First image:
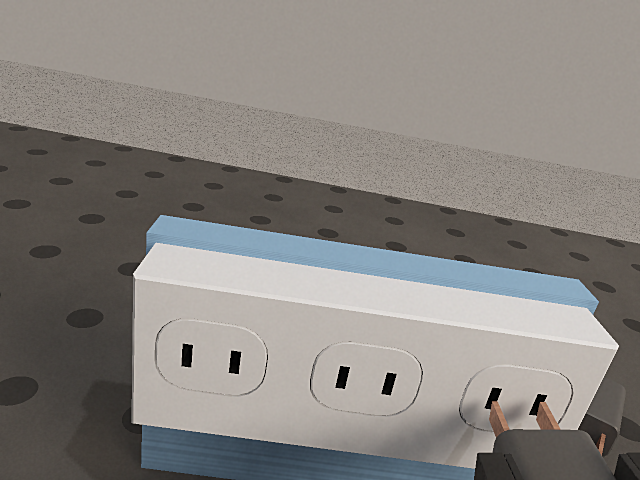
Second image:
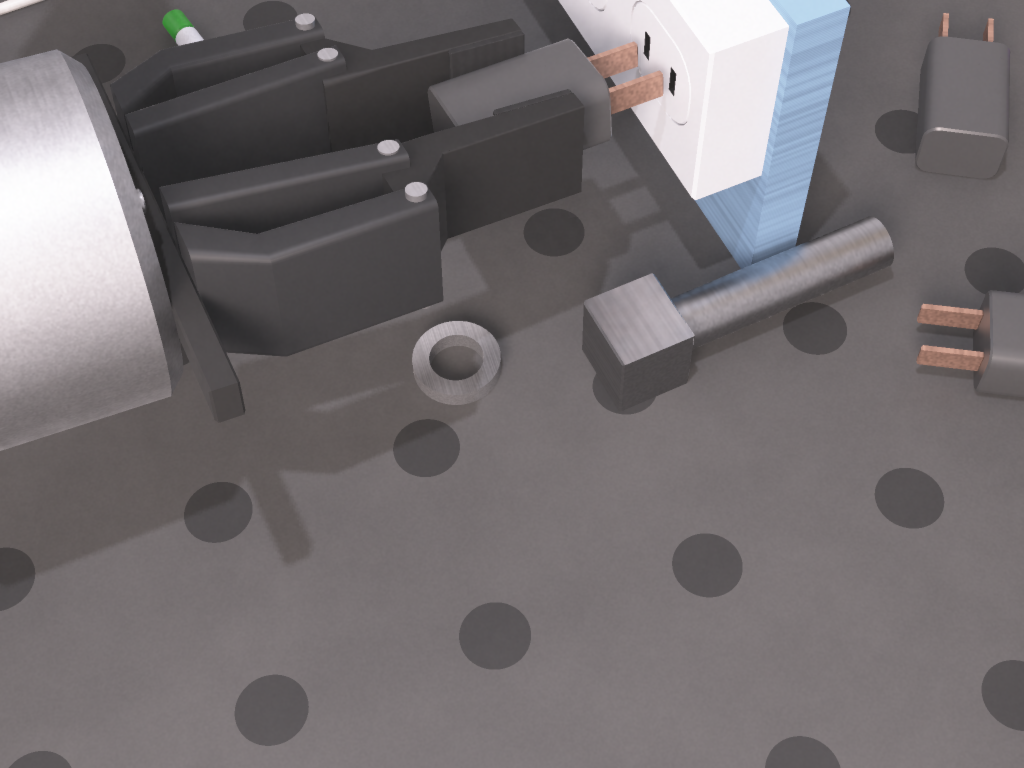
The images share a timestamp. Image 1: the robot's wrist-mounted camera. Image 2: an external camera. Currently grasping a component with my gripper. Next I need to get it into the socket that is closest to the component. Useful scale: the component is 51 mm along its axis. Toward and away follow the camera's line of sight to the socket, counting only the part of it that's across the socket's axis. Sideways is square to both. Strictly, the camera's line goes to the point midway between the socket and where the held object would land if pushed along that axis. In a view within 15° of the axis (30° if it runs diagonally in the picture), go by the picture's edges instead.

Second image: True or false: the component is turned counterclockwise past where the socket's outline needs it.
True
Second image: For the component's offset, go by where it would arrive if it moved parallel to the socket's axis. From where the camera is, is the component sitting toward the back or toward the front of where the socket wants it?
back
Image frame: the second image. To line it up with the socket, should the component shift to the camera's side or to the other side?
the camera's side
